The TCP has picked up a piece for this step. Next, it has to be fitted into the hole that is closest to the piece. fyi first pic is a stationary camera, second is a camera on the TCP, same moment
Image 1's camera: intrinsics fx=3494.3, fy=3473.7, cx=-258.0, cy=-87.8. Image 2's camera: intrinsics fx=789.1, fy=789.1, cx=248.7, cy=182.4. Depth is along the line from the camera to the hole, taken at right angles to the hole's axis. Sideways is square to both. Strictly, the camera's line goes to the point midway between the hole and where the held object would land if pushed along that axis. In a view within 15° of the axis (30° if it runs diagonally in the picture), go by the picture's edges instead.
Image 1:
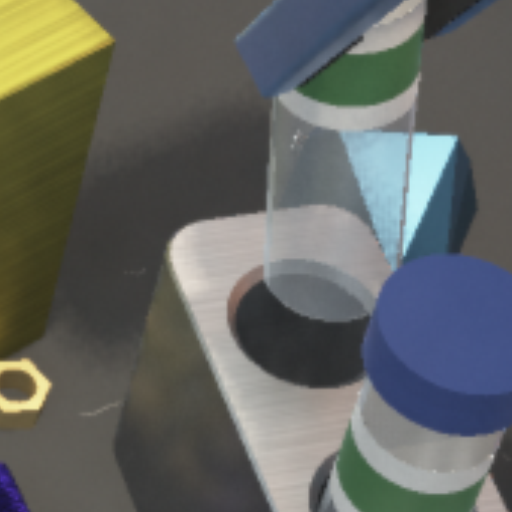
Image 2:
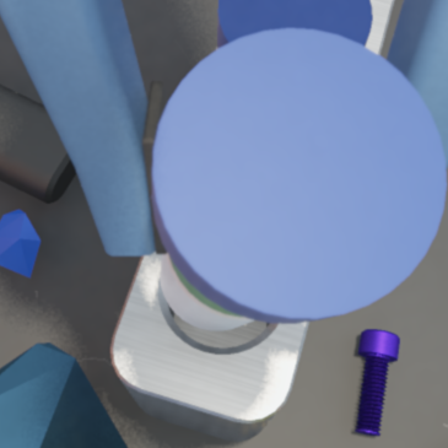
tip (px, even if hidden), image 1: (331, 275)
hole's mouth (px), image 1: (308, 322)
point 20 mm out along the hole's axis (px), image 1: (329, 257)
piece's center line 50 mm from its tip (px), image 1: (345, 82)
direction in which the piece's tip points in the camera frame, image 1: [0.06, 0.77, 0.64]
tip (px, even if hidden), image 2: (216, 273)
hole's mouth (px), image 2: (223, 289)
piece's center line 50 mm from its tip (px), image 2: (243, 240)
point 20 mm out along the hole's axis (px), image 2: (225, 266)
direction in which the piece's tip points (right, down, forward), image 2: [-0.13, 0.22, 0.97]
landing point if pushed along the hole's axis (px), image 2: (215, 288)
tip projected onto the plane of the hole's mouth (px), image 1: (316, 320)
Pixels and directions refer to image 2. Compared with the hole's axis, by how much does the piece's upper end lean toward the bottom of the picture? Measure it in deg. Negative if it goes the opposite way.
+9
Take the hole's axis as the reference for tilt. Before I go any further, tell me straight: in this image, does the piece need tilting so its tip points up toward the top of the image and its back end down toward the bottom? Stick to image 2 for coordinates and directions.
No
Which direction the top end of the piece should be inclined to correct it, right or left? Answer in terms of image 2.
It should be inclined to the left.
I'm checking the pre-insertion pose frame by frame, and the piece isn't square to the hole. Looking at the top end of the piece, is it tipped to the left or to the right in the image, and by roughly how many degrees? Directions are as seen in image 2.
To the right, about 4°
